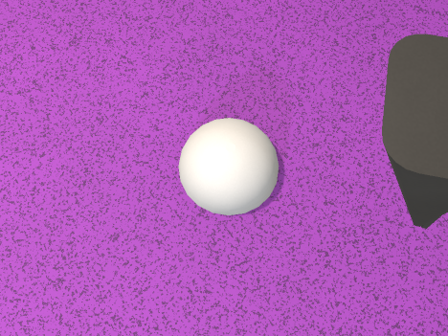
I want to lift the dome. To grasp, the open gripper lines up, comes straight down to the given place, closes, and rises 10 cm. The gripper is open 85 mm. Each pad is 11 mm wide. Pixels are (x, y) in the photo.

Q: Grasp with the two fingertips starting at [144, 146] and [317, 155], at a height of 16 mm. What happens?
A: It slips out of the fingers as they lift.
